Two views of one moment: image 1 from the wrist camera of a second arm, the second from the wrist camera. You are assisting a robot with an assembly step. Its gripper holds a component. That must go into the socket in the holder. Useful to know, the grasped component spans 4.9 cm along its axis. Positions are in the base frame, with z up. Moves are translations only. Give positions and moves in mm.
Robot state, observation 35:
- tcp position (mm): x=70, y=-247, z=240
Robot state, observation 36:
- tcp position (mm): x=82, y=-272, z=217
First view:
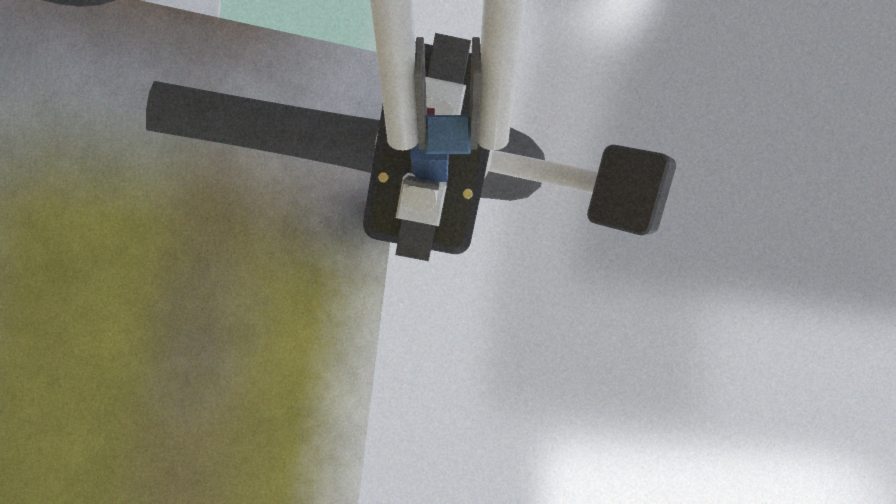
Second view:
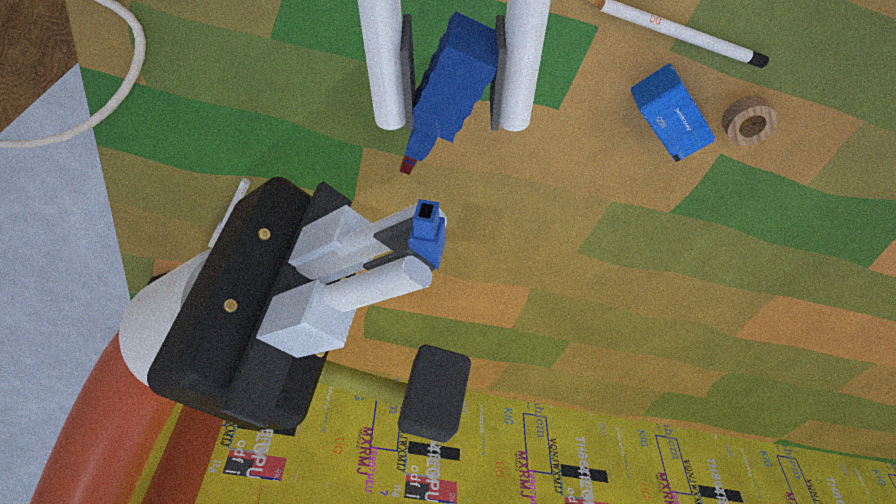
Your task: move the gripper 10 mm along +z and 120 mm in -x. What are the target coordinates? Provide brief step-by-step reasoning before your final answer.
Now at x=82, y=-272, z=217
Move by x=-120, y=0, z=10
x: 82 - 120 = -38
y: -272 + 0 = -272
z: 217 + 10 = 227
So: x=-38, y=-272, z=227
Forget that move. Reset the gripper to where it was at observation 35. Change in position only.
x=-12, y=25, z=23
